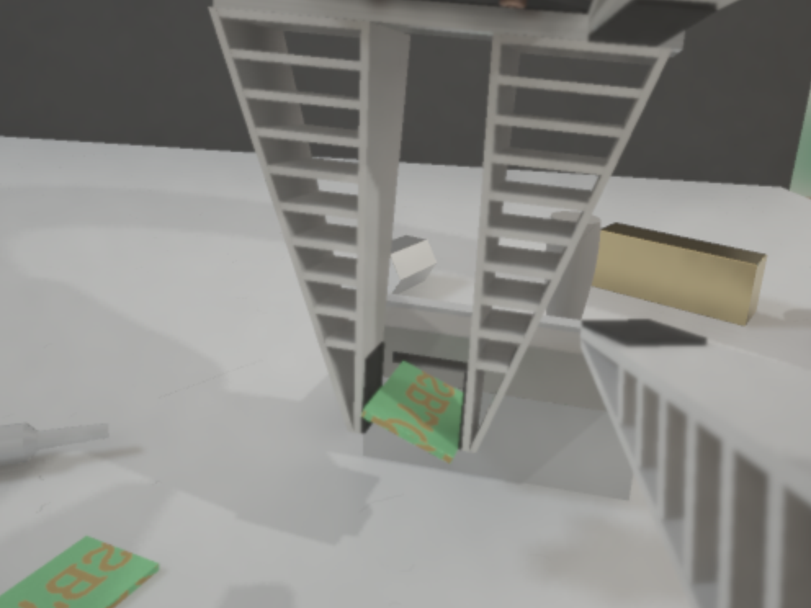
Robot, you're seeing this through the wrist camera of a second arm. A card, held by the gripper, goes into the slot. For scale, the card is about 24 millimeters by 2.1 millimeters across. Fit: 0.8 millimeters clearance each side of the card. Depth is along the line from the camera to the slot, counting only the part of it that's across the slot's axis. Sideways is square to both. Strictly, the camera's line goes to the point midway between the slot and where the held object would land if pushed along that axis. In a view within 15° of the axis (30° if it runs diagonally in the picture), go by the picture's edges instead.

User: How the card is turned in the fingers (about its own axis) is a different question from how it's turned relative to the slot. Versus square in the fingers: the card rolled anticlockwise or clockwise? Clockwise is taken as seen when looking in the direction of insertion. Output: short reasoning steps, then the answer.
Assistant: Across its leading end, its midline runs from [402, 363] to [477, 404]
Square in the fingers, that would run from [398, 377] to [482, 390]
So it's rolled about 21° clockwise
Final answer: Clockwise
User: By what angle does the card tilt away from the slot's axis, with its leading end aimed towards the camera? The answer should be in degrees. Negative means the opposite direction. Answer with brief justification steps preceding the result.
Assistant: Leading end at [439, 383]
30 mm back along its center line: [409, 433]
If it were straight, that would be at [408, 440]
The difference has a component of 6.5 px nearer to the camera
At about 3.61 px/mm, that's 6.5 / 3.61 = 1.8 mm
Its rear end leans asin(1.8 / 30) = 3° that way, so its leading end points further from the camera
Final answer: -3
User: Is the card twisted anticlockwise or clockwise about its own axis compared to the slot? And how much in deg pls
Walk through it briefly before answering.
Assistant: Across its leading end, its midline runs from [402, 363] to [477, 404]
Matched to the slot, that would run from [398, 377] to [482, 390]
So it's rolled about 21° clockwise
Final answer: Clockwise, 21°
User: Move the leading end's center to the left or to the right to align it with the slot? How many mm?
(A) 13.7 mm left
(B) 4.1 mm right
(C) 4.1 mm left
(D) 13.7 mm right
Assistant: C
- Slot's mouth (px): [435, 363]
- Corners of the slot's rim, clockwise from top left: [392, 351], [478, 363], [477, 375], [392, 362]
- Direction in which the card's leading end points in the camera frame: [0.15, -0.21, 0.97]
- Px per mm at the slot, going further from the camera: 3.1
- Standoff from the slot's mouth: 8.4 mm
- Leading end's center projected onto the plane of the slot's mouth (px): [446, 370]
